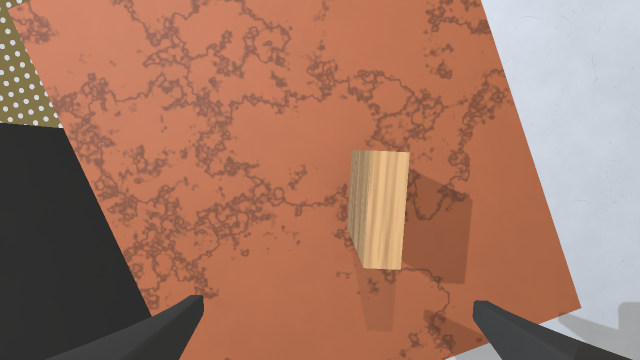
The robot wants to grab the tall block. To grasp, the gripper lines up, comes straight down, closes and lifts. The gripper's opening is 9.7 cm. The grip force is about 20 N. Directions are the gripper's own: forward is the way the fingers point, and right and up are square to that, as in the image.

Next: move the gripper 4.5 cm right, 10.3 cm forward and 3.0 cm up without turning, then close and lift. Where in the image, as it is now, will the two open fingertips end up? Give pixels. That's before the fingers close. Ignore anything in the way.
(324, 188) and (466, 191)

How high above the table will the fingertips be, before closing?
6.6 cm

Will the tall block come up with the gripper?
Yes.

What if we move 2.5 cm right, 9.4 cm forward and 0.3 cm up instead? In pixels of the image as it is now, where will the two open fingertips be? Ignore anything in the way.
(293, 230) and (440, 234)
